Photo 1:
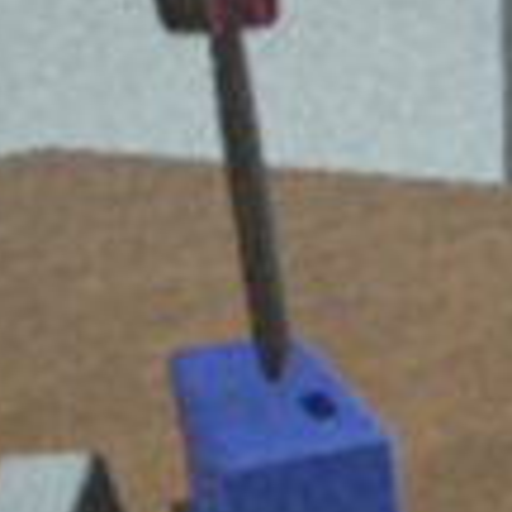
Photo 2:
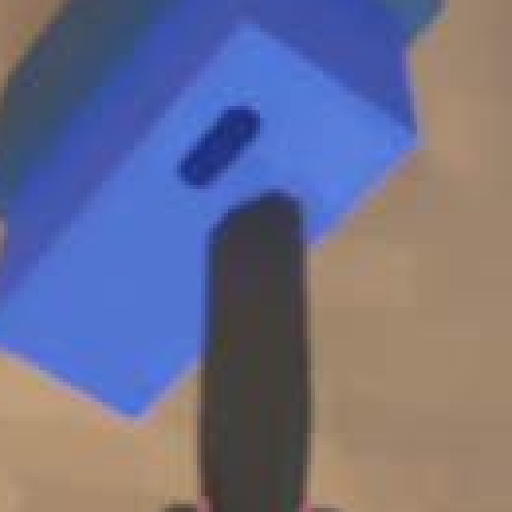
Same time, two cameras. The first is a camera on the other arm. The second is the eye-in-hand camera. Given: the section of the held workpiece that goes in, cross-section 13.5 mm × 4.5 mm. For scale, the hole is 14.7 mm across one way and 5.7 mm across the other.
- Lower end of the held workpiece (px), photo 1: x=276, y=375
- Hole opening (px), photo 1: x=318, y=405
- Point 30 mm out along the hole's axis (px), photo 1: x=297, y=230
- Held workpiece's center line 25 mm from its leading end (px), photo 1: x=254, y=224
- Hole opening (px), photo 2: x=219, y=148
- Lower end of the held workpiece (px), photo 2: x=255, y=205
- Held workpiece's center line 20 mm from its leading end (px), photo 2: x=254, y=308
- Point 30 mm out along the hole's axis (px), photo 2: x=213, y=295
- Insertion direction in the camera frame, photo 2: [0.04, -0.63, 0.78]
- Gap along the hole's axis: 6.5 mm
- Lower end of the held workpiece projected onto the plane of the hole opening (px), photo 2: x=255, y=177
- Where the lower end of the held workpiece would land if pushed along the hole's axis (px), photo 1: x=281, y=410
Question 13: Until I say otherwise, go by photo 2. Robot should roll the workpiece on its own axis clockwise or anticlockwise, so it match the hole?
anticlockwise
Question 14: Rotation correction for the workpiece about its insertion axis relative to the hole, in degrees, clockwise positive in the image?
-23
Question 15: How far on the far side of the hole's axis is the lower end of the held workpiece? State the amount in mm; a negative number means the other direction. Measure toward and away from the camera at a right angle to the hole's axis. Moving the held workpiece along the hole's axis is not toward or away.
4.5
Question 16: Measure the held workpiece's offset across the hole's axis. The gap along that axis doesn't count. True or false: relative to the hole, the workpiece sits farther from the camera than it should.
True
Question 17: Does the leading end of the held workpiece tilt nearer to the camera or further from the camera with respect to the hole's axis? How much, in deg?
1° nearer
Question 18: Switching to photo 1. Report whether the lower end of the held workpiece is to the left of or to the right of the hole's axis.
Left
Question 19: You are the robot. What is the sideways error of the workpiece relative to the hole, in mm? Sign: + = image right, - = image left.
-6.5 mm
